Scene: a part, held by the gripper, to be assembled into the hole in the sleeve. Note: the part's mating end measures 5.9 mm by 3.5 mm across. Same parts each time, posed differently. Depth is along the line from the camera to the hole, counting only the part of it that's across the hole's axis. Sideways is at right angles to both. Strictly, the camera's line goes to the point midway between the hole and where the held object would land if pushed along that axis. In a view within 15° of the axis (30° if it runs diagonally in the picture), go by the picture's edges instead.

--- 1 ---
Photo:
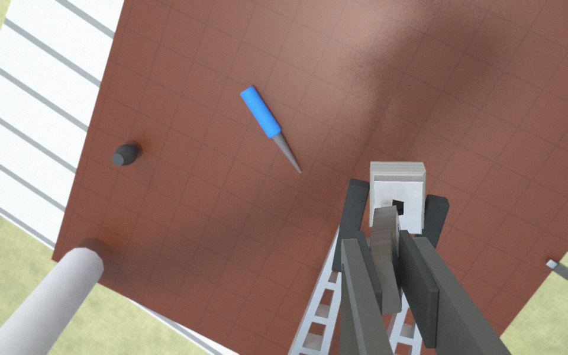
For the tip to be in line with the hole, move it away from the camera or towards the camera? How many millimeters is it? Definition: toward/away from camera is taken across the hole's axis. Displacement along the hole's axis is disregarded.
0.3 mm towards
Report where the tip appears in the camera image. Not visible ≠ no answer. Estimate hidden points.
(387, 211)
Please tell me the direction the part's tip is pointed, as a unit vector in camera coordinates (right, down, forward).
[0.22, -0.28, 0.94]
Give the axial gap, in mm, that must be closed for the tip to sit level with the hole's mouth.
1.4 mm

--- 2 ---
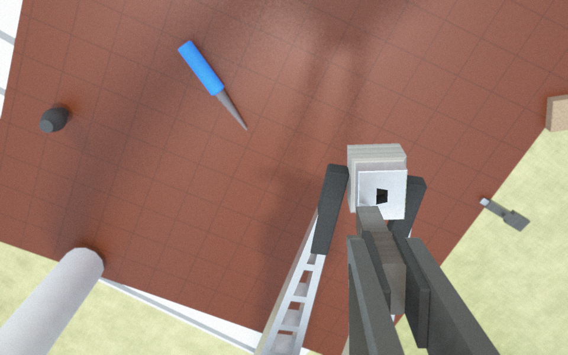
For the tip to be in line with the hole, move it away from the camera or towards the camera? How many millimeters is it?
2.4 mm towards
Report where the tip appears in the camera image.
(364, 210)
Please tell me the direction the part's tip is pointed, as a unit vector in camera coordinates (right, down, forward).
[0.03, -0.28, 0.96]
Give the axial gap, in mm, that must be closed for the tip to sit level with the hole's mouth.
1.6 mm

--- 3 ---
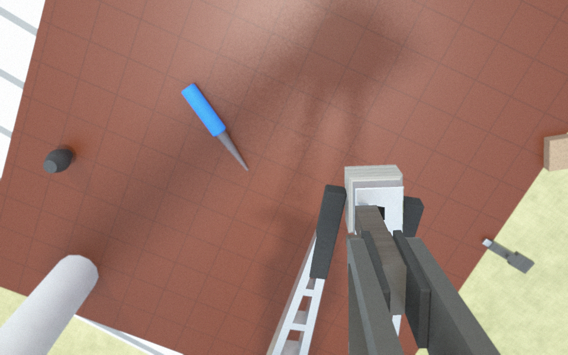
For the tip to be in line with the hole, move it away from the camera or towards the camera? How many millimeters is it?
3.8 mm away
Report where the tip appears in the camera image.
(362, 209)
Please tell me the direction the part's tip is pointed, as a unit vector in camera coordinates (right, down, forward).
[0.02, -0.29, 0.96]
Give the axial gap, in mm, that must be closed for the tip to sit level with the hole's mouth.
0.2 mm

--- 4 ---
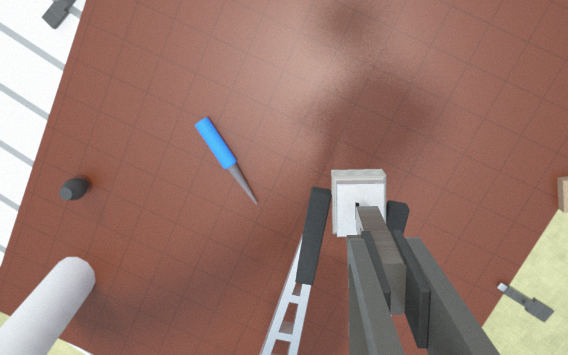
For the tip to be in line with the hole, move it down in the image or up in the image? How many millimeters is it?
0.5 mm down
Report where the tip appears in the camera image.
(364, 210)
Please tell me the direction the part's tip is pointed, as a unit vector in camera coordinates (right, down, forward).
[0.03, -0.28, 0.96]
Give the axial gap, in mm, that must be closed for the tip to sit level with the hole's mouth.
Hard to tell from nearly end-on: probably 0 to 8 mm. A look from the side would help.

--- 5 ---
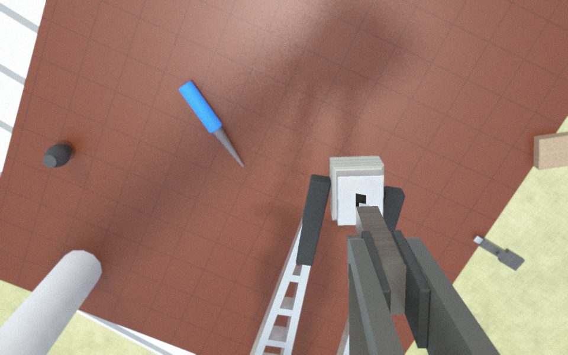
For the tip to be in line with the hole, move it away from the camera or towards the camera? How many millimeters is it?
0.0 mm
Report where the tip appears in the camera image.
(364, 210)
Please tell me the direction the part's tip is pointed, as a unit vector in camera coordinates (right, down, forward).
[0.03, -0.28, 0.96]
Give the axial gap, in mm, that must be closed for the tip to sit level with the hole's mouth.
9.2 mm

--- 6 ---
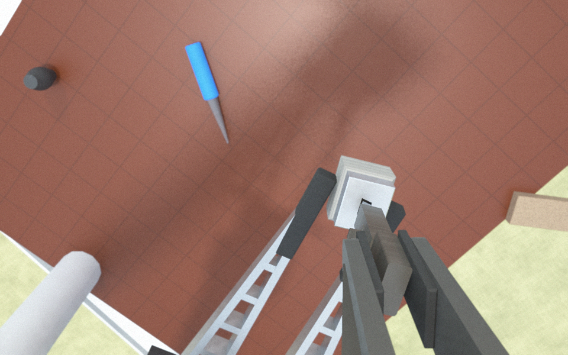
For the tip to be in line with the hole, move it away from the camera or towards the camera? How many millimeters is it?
0.0 mm
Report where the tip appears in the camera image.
(365, 209)
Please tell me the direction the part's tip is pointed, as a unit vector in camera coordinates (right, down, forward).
[0.04, -0.29, 0.96]
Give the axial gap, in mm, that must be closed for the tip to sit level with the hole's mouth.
1.9 mm

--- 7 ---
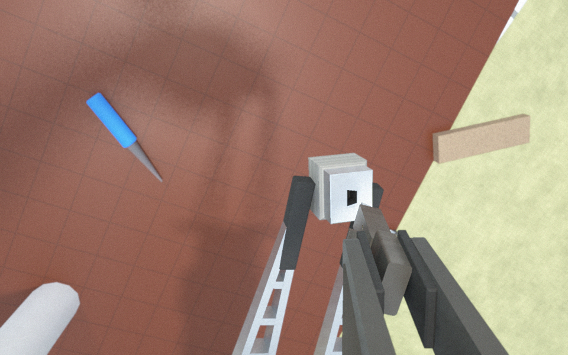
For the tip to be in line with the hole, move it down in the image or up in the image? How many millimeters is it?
1.2 mm up
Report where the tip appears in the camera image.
(364, 210)
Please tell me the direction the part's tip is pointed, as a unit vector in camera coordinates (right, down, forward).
[0.03, -0.28, 0.96]
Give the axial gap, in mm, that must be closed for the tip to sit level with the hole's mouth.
11.3 mm

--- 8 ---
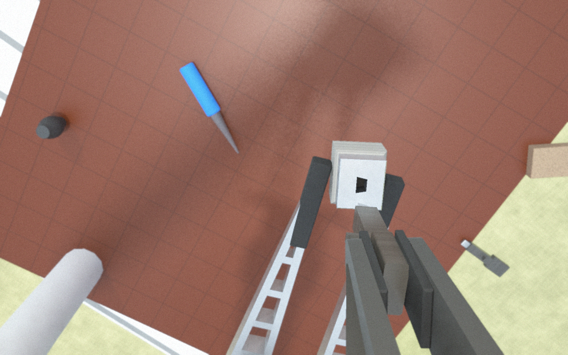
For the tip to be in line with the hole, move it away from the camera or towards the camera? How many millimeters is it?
5.1 mm towards
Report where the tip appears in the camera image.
(361, 210)
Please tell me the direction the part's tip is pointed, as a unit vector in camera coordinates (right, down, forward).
[0.01, -0.28, 0.96]
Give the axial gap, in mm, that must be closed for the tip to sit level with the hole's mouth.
10.4 mm
